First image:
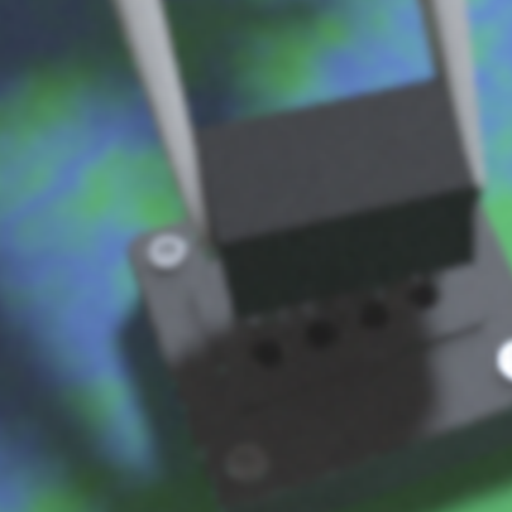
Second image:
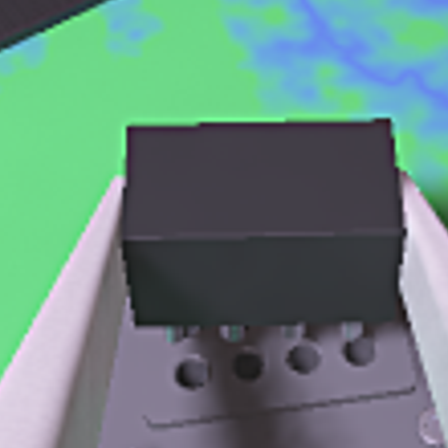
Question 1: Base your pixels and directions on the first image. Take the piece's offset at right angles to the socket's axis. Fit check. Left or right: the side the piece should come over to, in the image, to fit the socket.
Left

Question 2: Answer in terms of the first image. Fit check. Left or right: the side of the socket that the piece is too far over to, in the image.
Right

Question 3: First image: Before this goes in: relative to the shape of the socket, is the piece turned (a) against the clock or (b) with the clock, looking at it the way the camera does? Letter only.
b

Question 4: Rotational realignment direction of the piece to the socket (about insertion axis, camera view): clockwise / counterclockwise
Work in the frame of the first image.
counterclockwise

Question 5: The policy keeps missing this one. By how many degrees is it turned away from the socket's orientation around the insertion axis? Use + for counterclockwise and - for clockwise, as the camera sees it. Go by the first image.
-7°
